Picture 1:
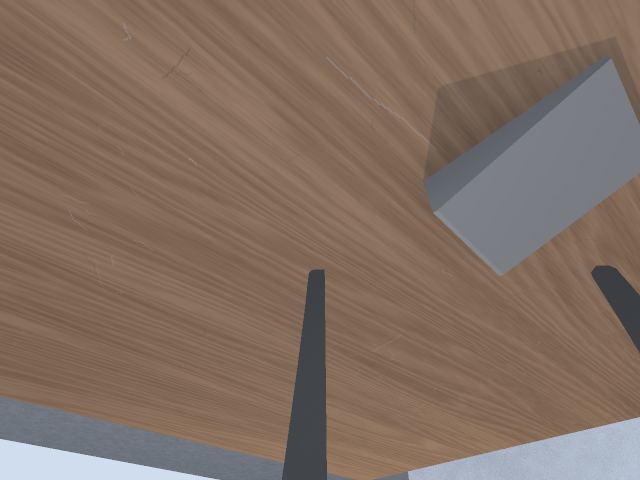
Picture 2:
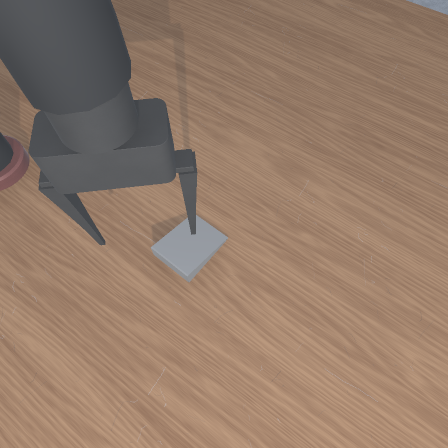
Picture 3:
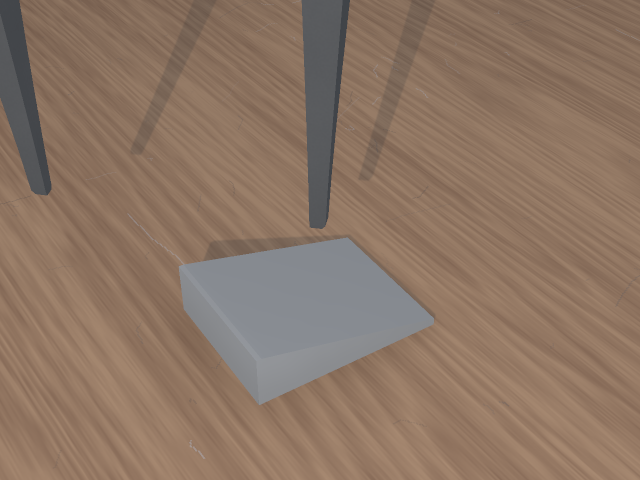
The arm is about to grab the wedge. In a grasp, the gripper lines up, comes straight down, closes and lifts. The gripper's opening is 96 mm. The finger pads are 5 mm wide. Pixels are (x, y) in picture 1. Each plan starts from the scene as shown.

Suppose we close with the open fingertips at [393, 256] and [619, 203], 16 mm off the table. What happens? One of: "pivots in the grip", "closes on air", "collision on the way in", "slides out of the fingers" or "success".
slides out of the fingers

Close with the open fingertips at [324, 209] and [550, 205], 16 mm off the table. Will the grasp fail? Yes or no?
Yes
